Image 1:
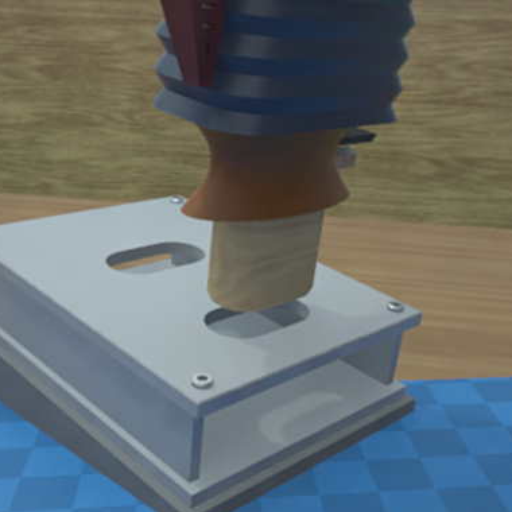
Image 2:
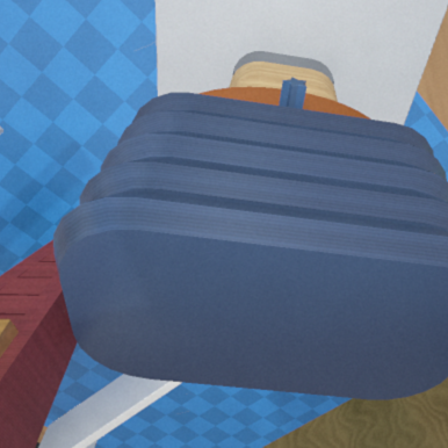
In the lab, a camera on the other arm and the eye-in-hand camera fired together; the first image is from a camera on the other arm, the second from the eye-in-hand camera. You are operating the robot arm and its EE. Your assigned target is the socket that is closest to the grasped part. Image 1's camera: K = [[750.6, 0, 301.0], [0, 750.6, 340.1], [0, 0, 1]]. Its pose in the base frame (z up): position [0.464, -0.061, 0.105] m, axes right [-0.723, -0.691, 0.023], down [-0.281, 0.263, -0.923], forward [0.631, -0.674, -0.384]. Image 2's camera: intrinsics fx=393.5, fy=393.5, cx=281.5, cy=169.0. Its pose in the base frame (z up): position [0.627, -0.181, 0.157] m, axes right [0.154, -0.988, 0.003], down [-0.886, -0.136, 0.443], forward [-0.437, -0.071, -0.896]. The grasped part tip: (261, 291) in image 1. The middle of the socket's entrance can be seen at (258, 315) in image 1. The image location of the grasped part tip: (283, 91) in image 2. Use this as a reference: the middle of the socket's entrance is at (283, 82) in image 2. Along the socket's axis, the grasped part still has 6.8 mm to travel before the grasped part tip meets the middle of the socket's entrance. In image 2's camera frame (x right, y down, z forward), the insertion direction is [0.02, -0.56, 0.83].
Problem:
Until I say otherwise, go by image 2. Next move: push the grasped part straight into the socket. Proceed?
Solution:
Yes. It's lined up and straight, so slide it straight in.

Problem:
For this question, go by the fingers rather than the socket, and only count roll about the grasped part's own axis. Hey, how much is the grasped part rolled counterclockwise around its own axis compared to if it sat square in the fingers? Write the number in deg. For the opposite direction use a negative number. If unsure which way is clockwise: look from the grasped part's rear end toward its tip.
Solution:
-10.0

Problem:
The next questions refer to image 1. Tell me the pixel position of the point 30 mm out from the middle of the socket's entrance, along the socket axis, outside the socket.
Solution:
(270, 204)

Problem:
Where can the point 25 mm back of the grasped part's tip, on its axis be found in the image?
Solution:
(272, 197)

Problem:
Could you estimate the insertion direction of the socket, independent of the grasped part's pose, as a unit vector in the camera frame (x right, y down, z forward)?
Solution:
[-0.12, 0.87, 0.47]

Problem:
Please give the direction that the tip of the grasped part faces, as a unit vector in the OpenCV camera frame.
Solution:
[-0.13, 0.87, 0.47]

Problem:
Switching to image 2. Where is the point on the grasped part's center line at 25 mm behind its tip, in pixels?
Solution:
(281, 133)

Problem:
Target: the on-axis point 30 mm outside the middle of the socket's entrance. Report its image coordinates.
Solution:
(281, 129)

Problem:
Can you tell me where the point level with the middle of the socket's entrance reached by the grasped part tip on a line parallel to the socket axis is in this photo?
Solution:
(283, 82)

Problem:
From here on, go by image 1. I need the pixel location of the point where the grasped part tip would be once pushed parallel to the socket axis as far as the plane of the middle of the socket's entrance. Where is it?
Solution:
(258, 315)
